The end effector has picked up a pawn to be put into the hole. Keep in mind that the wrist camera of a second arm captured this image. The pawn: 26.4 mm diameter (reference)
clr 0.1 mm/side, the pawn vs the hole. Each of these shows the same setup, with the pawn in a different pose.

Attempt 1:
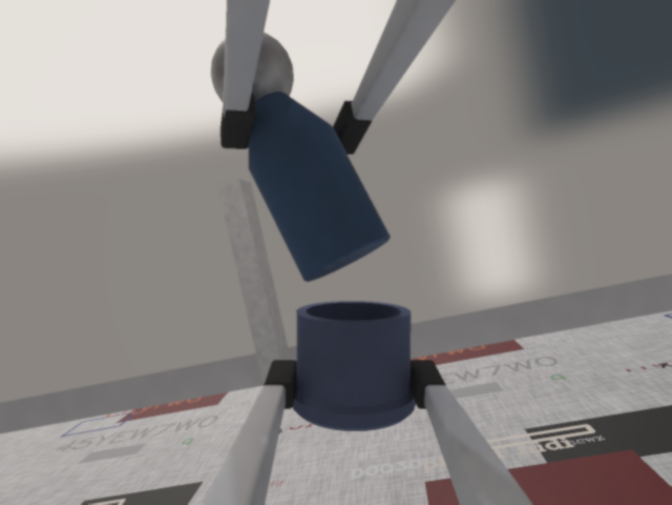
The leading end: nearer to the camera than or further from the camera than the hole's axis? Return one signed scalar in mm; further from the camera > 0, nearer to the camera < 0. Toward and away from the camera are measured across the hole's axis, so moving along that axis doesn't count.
-2
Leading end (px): [348, 260]
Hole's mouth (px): [353, 310]

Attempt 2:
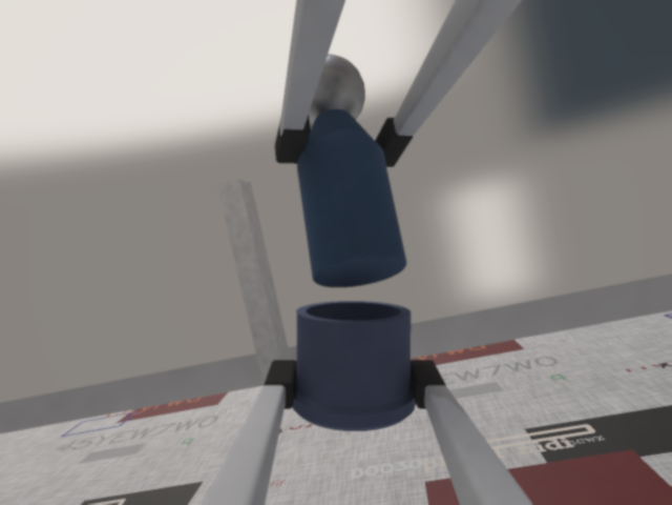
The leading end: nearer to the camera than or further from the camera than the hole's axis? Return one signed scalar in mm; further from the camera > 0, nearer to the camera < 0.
-1
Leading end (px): [360, 273]
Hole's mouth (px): [353, 310]
